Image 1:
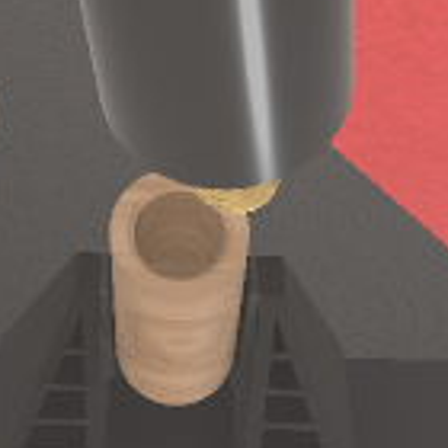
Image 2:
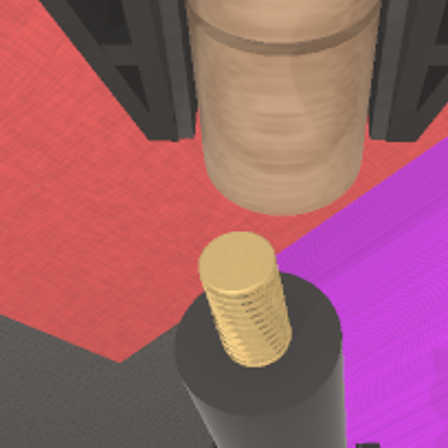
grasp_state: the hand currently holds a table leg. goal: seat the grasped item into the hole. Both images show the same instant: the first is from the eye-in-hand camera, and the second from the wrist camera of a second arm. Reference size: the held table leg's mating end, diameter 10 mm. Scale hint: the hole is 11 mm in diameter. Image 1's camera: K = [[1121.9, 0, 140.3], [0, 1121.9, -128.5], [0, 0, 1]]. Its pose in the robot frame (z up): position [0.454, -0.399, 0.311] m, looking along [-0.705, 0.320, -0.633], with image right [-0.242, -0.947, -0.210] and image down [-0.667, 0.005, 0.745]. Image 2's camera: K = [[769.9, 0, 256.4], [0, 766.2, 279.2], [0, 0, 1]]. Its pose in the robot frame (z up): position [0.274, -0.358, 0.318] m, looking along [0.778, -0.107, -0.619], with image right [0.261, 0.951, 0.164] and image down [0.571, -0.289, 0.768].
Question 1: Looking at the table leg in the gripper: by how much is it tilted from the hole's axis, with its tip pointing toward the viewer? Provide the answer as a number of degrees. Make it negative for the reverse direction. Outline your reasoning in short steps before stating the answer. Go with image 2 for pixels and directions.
Tip at (236, 260)
50 mm back along its center line: (281, 428)
If it were straight, that would be at (250, 425)
The difference has a component of 5.5 px toward the viewer
At about 5.3 px/mm, that's 5.5 / 5.3 = 1.0 mm
Its tail end leans asin(1.0 / 50) = 1° that way, so its tip points away from the viewer
So: -1
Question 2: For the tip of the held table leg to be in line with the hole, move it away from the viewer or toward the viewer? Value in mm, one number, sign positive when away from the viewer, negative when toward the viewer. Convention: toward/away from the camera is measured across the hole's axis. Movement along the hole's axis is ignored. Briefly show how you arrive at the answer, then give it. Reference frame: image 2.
Image 2: tip at (236, 260), hole at (282, 154)
Image 1: tip at (235, 172), hole at (179, 229)
Let g be the gap along the axis, d the offset away from image 2's camera, and s the offset to the right in image 2
s ≈ -5.8 mm
In image 2 it looks 12.8 mm out along the axis: 0.69 g - 0.72 d - 0.04 s = 12.8
In image 1 it looks 6.1 mm out along the axis: 0.46 g + 0.89 d + 0.01 s = 6.1
Solving: g = 16.5 mm, d = -1.6 mm
So: +1.6
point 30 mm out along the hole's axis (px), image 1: (185, 86)
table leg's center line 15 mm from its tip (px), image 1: (227, 95)
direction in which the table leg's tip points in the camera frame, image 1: [0.12, 0.69, 0.71]
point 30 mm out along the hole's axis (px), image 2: (282, 305)
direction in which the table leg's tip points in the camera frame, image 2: [-0.14, -0.57, -0.81]
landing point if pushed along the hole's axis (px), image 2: (228, 168)
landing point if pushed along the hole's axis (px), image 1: (228, 245)
